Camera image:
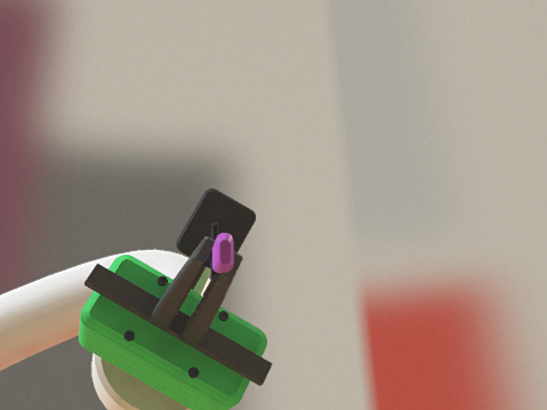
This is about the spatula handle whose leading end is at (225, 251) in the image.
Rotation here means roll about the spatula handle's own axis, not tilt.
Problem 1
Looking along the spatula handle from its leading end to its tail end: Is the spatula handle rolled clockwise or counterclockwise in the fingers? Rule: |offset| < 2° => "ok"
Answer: counterclockwise
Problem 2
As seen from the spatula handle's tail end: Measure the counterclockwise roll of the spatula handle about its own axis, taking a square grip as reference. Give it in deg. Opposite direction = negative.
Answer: -29.6
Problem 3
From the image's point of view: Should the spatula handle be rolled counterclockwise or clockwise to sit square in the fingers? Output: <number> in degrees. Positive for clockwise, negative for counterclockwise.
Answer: 29.6
